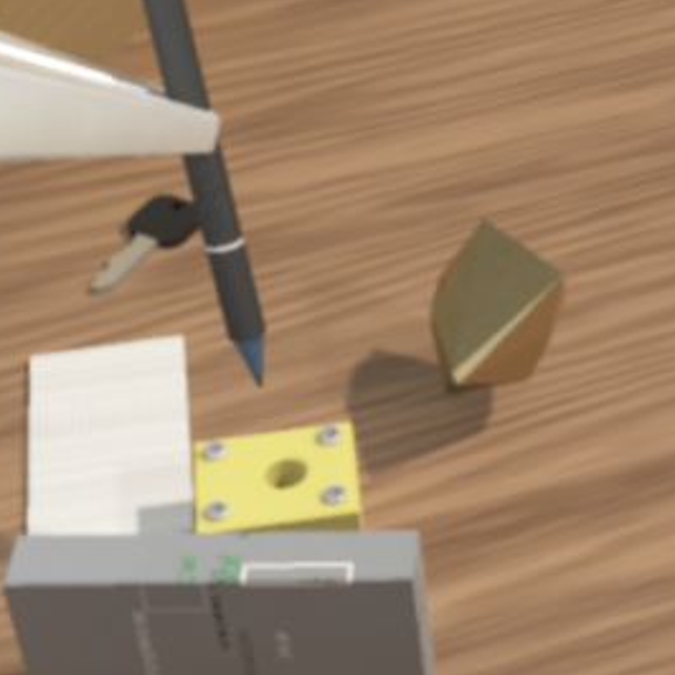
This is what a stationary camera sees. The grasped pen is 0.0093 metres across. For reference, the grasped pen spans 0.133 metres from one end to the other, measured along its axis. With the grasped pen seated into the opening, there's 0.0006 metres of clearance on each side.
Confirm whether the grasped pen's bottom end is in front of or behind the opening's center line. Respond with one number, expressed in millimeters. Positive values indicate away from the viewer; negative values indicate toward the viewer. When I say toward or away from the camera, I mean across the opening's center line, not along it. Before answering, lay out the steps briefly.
Lower end at [260, 386], opening at [284, 471]
Gap along the axis ≈ 30.7 mm
Pushed straight in, it lands at [275, 474]
Its miss has a component of 1.4 px toward the viewer
Scale that way ≈ 2.8 px/mm
Offset = 1.4 / 2.8 = 0.5 mm
Answer: -0.5

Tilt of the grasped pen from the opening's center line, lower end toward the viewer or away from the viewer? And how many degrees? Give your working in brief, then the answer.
If it were straight, the grasped pen would be seen about 47° from end-on
It's seen about 67° from end-on
Its upper end leans 67 - 47 = 20° away from the viewer, so its lower end points toward the viewer
Answer: toward, 20°

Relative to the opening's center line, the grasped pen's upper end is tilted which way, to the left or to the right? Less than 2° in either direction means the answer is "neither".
left

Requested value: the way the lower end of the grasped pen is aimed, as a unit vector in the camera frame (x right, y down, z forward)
[0.14, 0.92, 0.36]

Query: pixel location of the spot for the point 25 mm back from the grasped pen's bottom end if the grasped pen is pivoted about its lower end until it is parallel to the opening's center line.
[248, 311]
